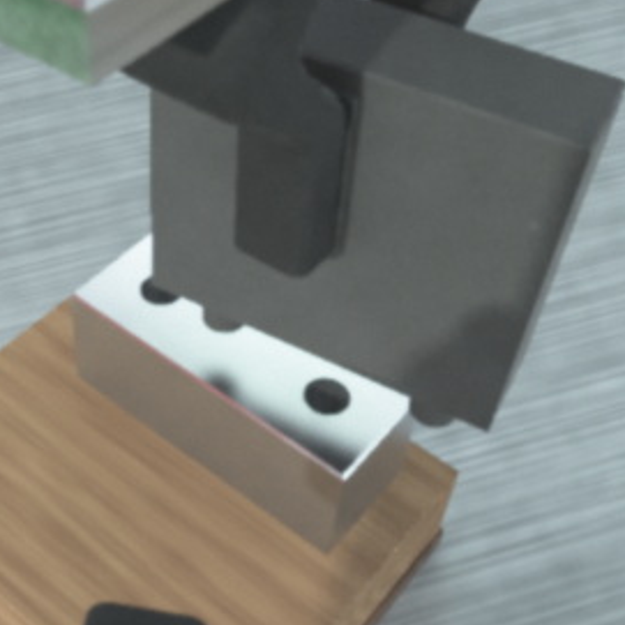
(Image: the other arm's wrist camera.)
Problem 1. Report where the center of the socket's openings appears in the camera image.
(240, 340)

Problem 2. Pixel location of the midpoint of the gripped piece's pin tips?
(324, 363)

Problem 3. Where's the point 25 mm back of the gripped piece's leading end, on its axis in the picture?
(348, 227)

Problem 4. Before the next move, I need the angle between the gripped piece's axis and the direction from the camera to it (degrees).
41

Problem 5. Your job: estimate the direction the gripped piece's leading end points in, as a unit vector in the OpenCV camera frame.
[-0.02, 0.68, 0.73]

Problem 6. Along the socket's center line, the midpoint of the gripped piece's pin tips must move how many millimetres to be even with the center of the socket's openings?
7.0 mm

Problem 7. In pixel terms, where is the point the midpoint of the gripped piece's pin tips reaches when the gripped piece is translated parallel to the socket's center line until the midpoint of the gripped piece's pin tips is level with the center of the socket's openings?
(318, 396)

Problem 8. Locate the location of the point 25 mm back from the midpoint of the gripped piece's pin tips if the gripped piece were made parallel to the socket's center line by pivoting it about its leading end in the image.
(348, 227)

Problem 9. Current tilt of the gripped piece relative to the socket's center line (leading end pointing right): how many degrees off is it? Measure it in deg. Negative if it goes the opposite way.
0

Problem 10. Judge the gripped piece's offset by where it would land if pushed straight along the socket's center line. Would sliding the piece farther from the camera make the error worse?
No

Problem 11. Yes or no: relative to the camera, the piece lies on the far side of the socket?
No

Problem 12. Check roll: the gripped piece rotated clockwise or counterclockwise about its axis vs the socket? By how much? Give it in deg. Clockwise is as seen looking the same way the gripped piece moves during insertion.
10 deg counterclockwise

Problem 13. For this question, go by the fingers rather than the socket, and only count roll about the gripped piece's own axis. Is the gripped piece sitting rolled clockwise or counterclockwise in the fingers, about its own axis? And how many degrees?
9 deg counterclockwise

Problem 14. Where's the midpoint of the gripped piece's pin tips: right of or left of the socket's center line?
right

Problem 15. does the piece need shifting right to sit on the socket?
no
